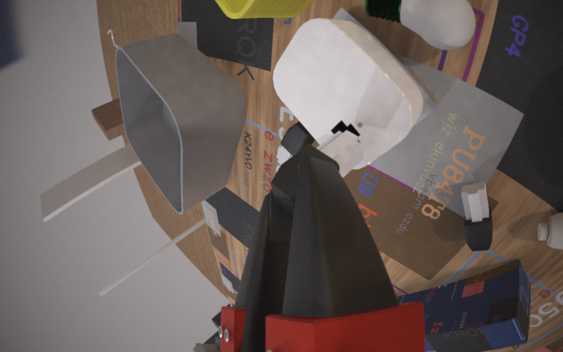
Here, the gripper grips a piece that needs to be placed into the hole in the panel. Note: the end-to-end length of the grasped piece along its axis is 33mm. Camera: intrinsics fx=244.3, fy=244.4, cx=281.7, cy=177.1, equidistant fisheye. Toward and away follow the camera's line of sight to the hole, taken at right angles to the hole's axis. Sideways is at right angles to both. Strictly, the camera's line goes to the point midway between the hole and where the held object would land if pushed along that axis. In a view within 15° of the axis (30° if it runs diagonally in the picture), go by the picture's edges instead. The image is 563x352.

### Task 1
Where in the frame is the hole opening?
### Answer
[346, 137]
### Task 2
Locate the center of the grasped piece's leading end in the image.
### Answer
[351, 144]
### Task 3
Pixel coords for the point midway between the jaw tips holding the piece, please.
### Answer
[295, 180]
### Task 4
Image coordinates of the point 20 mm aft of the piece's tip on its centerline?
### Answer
[313, 176]
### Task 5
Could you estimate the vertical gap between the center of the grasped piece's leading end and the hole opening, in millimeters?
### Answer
6.3
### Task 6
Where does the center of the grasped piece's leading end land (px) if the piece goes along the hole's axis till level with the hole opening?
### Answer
[358, 138]
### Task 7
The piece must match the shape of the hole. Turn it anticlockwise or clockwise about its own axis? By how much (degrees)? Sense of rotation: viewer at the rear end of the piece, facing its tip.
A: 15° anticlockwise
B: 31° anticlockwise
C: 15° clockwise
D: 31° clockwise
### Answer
D
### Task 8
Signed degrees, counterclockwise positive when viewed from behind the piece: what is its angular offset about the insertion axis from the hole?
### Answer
+31
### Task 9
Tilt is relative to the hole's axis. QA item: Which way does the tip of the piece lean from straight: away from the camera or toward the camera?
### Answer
The tip leans 18° toward the camera.
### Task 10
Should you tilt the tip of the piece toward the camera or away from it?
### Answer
away
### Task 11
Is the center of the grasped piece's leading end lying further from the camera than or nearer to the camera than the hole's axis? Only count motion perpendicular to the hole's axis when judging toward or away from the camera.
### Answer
Nearer
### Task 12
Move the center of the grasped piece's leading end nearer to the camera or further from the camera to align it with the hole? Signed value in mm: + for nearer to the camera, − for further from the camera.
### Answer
-4.2
